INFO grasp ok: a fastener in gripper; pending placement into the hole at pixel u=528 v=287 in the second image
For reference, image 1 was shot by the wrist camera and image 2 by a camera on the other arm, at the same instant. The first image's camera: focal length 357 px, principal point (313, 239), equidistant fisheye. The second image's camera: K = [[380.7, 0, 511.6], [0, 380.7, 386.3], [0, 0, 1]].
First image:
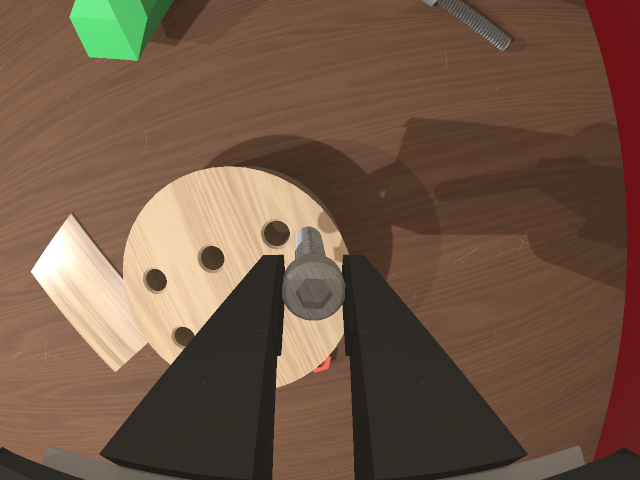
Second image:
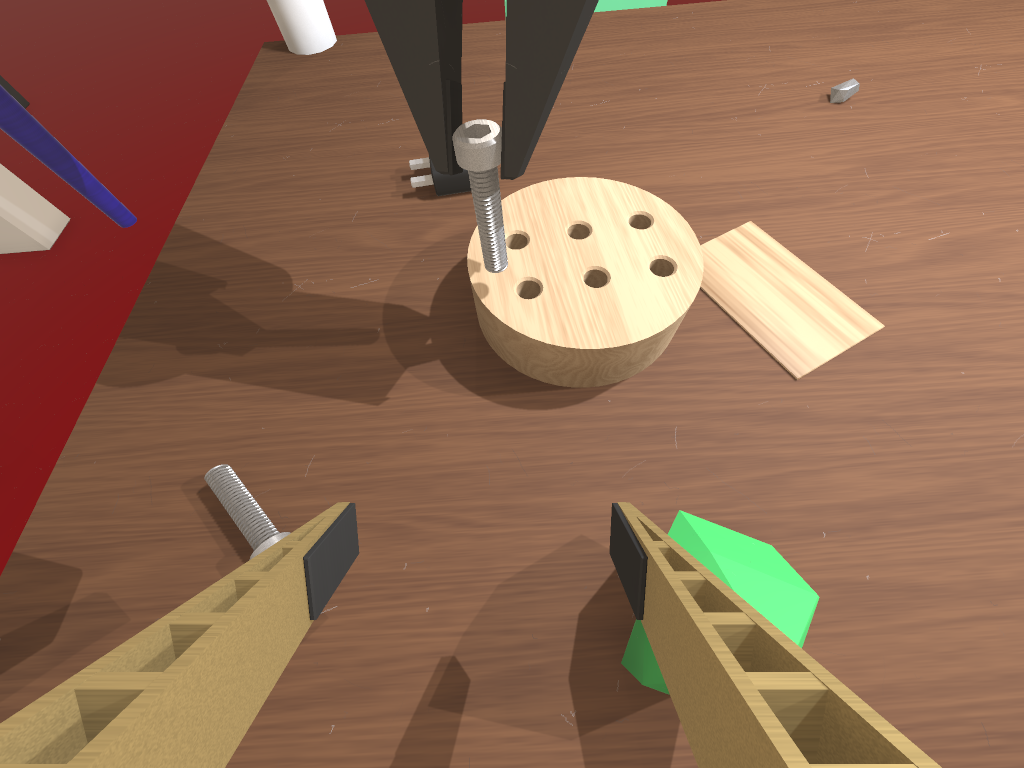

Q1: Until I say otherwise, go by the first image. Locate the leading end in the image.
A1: (308, 238)
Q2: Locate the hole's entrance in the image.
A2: (276, 233)
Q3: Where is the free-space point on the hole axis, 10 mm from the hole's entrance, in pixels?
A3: (274, 238)
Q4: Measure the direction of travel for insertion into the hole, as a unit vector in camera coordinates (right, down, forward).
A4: [0.00, -0.21, 0.98]
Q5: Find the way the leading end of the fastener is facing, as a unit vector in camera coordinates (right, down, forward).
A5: [-0.04, -0.26, 0.97]
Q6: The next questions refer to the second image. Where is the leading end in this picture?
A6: (496, 265)
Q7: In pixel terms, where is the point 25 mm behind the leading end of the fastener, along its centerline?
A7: (490, 221)
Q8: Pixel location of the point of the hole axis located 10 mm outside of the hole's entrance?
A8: (528, 274)
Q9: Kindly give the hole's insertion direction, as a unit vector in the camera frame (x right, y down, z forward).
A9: [0.05, 0.46, 0.89]
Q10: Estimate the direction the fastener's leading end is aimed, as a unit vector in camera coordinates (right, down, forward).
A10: [0.07, 0.50, 0.86]
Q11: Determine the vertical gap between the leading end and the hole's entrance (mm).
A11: 14.3 mm
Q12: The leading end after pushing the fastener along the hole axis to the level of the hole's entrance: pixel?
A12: (498, 285)
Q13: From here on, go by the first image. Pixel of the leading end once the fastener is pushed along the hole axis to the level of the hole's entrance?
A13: (308, 232)
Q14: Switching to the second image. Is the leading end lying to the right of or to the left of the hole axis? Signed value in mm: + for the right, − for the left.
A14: -15.6
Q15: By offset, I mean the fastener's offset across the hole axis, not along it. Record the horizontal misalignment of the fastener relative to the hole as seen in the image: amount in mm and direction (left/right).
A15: 15.6 mm left
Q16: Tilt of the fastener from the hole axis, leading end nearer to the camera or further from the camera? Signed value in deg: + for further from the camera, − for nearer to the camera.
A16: -3.2
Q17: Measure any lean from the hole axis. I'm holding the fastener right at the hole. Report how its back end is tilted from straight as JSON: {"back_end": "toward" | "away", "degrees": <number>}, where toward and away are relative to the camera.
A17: {"back_end": "away", "degrees": 3.2}
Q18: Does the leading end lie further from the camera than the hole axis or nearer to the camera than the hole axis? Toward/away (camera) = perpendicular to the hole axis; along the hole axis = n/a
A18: further
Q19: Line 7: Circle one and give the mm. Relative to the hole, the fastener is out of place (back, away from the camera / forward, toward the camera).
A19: Back, away from the camera, 3.2 mm
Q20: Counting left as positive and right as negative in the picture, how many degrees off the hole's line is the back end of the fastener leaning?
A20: 1.5°
